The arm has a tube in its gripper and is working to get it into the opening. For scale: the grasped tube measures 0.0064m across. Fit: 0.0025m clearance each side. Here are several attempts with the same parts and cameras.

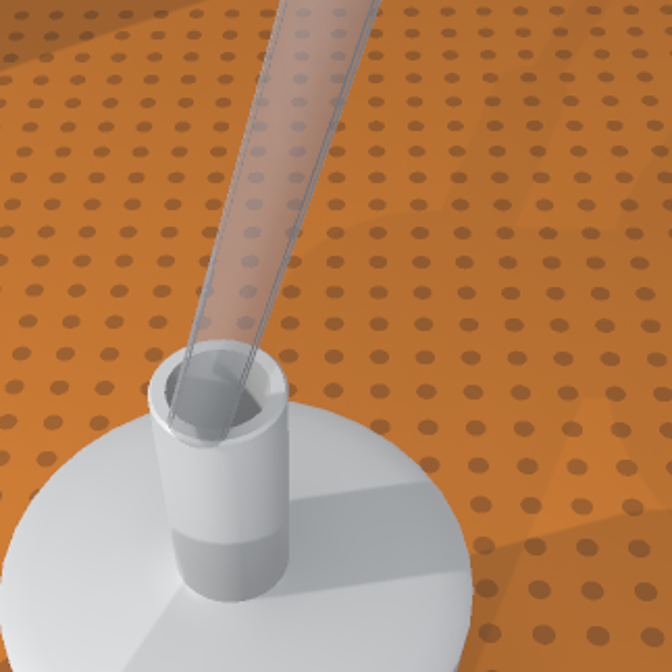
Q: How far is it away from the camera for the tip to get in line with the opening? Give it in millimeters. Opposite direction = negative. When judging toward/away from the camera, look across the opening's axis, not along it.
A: +5.5

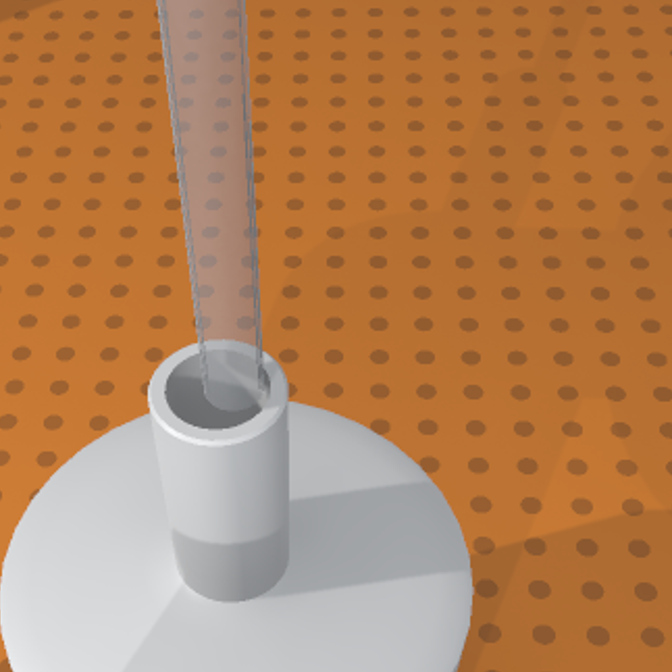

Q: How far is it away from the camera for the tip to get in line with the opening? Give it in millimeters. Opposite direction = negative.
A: +0.7

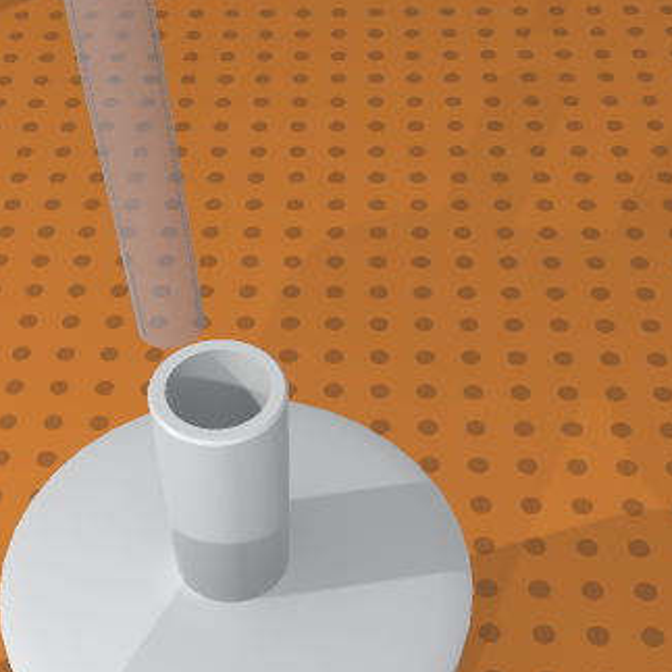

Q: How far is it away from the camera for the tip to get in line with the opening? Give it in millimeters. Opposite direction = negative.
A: +2.3
